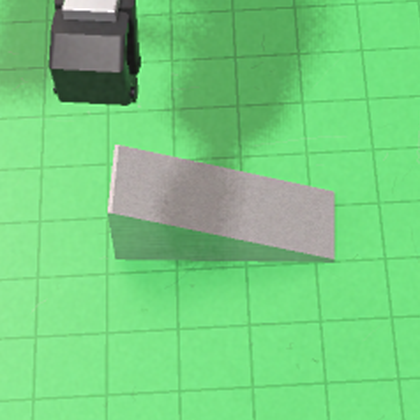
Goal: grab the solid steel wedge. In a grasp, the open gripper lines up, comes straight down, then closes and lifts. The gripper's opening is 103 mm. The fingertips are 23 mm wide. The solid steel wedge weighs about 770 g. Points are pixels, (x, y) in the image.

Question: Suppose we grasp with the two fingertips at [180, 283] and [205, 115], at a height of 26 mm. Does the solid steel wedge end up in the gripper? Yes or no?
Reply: Yes
